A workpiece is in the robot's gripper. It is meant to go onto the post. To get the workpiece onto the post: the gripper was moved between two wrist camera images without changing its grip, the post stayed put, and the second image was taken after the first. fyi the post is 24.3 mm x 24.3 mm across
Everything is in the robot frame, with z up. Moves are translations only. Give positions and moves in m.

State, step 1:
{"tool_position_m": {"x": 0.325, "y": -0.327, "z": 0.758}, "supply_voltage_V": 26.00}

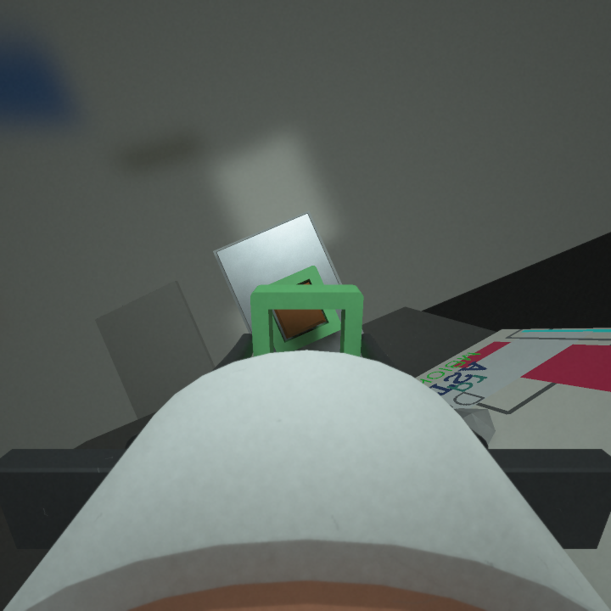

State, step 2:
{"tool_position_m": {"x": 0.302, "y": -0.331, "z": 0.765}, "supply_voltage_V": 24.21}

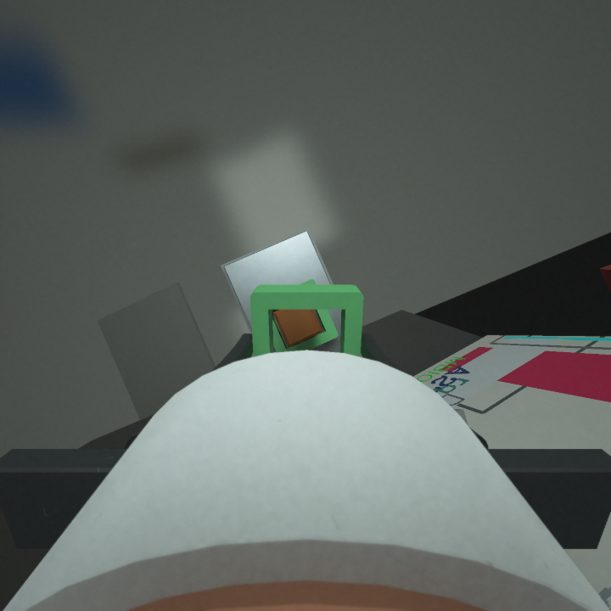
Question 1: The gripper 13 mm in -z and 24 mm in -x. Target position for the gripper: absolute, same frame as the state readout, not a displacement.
{"x": 0.278, "y": -0.331, "z": 0.752}
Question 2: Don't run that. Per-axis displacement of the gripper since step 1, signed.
{"x": -0.023, "y": -0.004, "z": 0.007}
